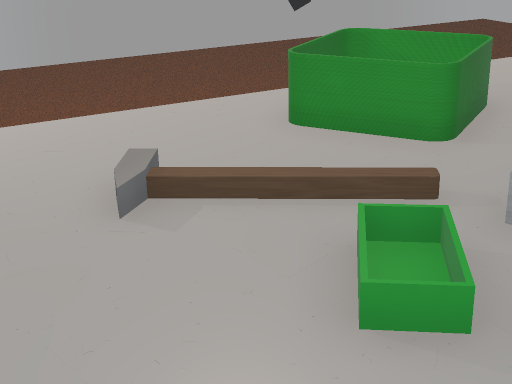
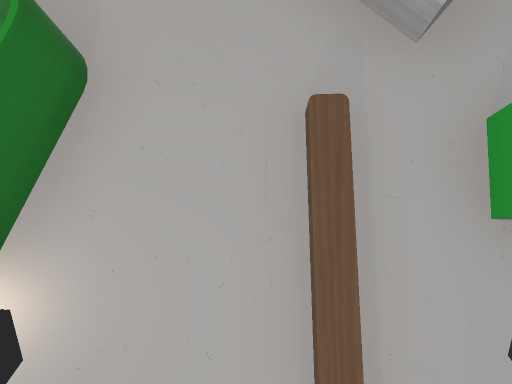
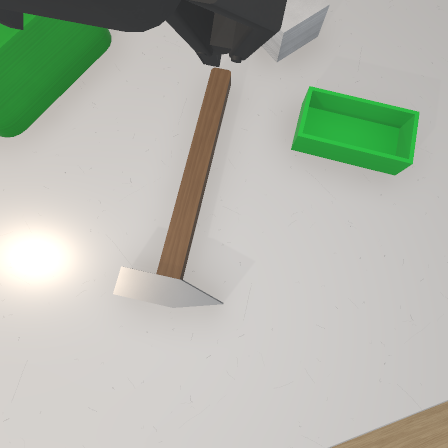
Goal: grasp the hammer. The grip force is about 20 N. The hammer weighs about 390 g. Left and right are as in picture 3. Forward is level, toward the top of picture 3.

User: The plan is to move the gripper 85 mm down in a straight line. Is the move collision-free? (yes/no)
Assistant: yes
